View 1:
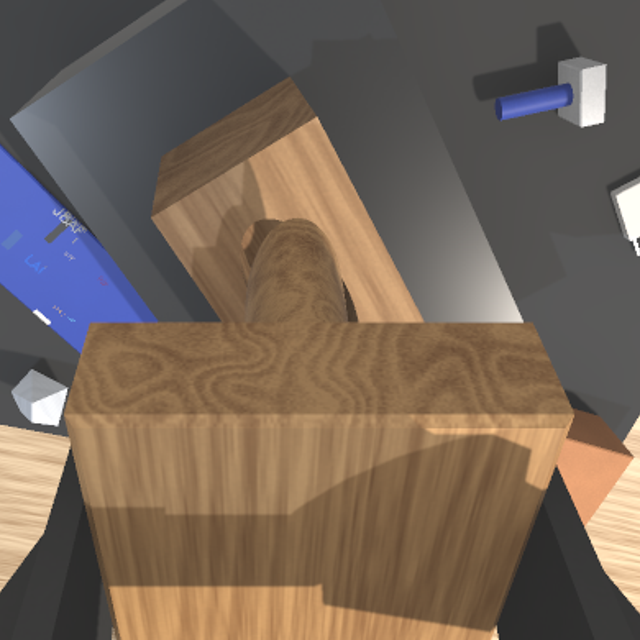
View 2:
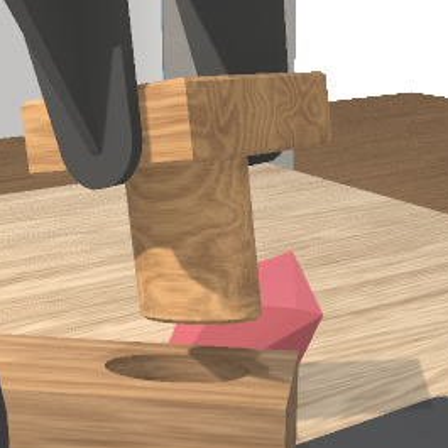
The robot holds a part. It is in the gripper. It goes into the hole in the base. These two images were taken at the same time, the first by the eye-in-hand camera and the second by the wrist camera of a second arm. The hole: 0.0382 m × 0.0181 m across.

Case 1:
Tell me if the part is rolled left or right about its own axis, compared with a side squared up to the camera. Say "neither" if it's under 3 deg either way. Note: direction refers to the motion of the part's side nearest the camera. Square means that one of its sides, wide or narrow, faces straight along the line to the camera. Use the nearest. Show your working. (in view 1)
Across its leading end, its midline runs from [252, 307] to [335, 307]
Square to the camera, that would run from [252, 309] to [335, 304]
So it's rolled about 4° right
=> right
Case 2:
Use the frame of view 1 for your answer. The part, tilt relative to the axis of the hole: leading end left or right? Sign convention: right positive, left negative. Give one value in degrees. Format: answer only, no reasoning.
+7
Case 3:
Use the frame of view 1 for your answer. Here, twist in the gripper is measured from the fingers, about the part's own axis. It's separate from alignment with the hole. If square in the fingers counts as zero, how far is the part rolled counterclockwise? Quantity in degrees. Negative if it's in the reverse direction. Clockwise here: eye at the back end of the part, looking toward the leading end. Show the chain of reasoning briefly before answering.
Across its leading end, its midline runs from [252, 307] to [335, 307]
Square in the fingers, that would run from [252, 307] to [335, 307]
So it's rolled about 0°
=> 0
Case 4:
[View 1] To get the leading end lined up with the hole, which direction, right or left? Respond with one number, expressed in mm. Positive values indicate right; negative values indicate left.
+1.9
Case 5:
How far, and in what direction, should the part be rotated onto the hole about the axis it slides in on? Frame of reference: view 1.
30 degrees counterclockwise
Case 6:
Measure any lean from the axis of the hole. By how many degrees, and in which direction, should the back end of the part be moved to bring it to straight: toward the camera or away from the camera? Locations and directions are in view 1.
9°, toward the camera
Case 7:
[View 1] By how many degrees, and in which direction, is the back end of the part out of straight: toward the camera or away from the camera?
9°, away from the camera
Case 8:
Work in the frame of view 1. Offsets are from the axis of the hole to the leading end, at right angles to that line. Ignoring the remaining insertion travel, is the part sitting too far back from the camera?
No.
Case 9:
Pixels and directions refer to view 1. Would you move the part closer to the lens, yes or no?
No
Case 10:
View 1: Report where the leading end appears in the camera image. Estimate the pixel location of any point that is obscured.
[293, 307]
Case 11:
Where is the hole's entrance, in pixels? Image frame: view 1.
[302, 300]
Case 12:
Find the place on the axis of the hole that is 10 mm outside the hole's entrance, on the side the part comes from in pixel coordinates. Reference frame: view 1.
[308, 321]
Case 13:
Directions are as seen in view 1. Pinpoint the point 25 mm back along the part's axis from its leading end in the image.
[299, 399]
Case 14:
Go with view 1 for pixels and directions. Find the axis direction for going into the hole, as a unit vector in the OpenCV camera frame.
[-0.07, -0.50, 0.86]
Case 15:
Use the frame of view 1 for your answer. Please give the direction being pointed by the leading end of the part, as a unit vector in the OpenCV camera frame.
[0.00, -0.65, 0.76]
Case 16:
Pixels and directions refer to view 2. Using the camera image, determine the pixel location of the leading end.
[199, 317]
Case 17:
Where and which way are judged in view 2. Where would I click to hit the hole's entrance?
[176, 368]
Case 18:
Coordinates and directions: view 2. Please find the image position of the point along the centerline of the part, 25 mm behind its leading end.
[188, 218]
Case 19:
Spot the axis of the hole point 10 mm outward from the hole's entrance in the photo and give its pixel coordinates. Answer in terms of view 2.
[175, 331]
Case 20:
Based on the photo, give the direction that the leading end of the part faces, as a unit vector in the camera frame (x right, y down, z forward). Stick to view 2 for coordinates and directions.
[0.11, 0.98, 0.17]
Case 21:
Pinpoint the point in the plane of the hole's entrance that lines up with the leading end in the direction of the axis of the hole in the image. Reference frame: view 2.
[199, 368]
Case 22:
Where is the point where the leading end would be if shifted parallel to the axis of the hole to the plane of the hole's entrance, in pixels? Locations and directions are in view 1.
[286, 277]
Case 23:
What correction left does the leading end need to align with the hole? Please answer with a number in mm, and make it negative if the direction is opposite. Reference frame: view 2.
+6.0
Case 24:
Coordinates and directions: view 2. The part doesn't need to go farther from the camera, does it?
Yes, it does.
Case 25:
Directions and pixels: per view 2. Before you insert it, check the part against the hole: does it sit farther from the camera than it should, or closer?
Closer
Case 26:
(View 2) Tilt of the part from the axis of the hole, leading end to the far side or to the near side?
near side
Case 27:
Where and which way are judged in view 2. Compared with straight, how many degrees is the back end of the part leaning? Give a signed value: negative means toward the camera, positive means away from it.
+10°
